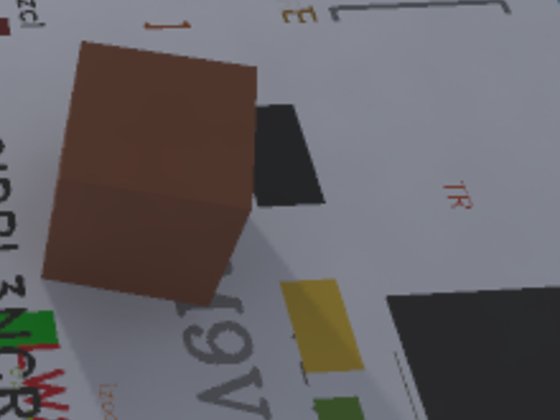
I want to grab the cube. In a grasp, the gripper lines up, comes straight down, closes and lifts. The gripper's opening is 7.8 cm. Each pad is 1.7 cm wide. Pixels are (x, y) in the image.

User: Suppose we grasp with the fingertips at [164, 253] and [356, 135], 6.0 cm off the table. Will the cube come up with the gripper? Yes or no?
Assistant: No
